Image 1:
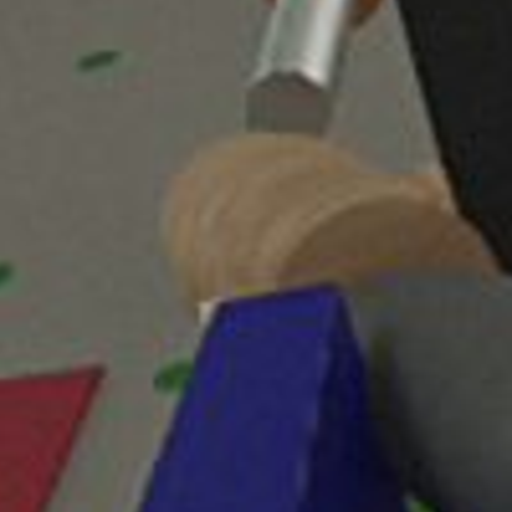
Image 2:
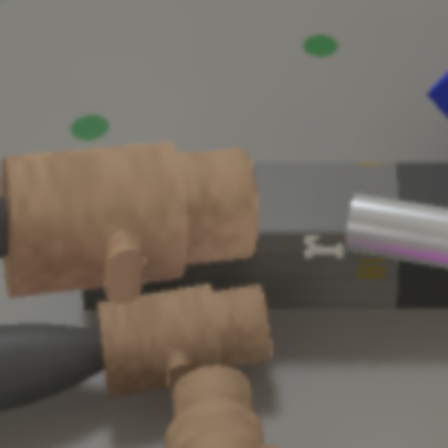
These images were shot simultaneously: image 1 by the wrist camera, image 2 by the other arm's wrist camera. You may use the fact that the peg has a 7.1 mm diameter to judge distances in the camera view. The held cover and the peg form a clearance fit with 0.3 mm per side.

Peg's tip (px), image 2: (351, 222)
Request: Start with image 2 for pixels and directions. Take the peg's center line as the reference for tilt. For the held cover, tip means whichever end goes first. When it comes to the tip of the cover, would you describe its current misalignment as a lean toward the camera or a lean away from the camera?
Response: Away
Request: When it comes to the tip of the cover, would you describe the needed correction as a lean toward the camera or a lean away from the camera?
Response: Toward
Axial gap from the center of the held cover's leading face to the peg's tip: 14.4 mm
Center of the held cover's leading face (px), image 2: (246, 201)
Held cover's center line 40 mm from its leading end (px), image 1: (442, 364)
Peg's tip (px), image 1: (289, 110)
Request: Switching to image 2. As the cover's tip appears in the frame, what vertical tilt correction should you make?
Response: Tip tilted down
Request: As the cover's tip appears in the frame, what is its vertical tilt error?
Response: Tip tilted up
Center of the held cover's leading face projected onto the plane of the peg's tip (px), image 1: (269, 135)
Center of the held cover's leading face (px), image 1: (246, 218)
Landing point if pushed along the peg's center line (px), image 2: (355, 220)
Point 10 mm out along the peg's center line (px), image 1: (274, 166)
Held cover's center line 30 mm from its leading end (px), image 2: (8, 226)
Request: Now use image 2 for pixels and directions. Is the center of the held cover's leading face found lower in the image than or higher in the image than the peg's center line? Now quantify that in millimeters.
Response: Higher, 0.3 mm
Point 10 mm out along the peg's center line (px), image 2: (274, 209)
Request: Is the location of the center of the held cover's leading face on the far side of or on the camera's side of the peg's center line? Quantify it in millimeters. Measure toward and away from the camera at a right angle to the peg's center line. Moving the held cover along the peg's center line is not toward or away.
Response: Far side, 2.9 mm
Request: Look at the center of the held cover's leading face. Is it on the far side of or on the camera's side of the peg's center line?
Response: Far side
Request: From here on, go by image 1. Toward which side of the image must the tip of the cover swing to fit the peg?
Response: Right
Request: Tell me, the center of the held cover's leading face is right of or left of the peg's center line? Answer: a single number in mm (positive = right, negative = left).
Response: -1.1
